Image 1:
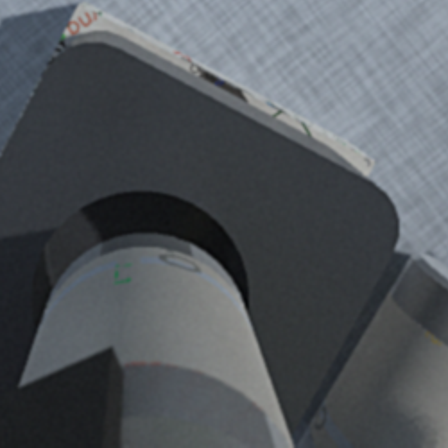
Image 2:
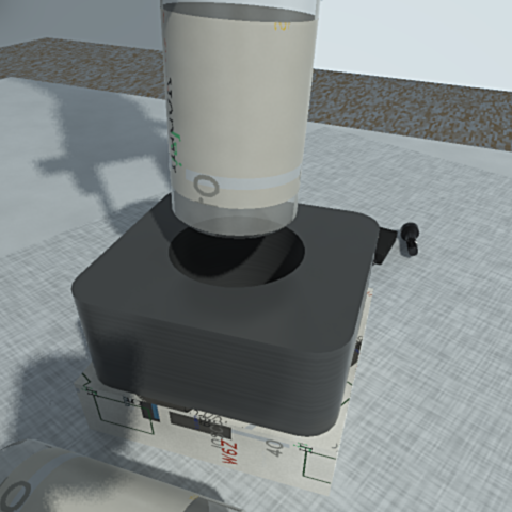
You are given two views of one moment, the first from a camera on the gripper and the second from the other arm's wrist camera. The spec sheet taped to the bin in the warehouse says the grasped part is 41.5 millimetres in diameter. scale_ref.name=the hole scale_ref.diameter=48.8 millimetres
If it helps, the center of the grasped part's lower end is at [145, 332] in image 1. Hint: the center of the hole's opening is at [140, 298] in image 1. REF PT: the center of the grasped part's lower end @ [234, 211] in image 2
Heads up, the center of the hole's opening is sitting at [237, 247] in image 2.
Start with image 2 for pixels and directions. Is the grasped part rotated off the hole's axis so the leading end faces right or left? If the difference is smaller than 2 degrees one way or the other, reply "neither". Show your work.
Leading end at [234, 211]
50 mm back along its center line: [239, 41]
If it were straight, that would be at [231, 42]
The difference has a component of 8.6 px right
At about 3.69 px/mm, that's 8.6 / 3.69 = 2.3 mm
Its rear end leans asin(2.3 / 50) = 3° that way, so its leading end points left
Answer: Left

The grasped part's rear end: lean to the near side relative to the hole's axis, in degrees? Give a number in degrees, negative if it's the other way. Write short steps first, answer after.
If it were straight, the grasped part would be seen about 63° from end-on
It's seen about 65° from end-on
Its rear end leans 65 - 63 = 2° to the far side, so its leading end points to the near side
Answer: -2
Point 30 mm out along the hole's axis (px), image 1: [142, 369]
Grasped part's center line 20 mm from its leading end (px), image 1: [145, 381]
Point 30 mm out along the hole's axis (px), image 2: [235, 166]
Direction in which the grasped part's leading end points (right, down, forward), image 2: [-0.07, 0.79, 0.61]
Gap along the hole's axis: 14.7 mm
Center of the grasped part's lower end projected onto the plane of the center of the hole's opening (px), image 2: [235, 249]
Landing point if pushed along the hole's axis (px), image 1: [143, 301]
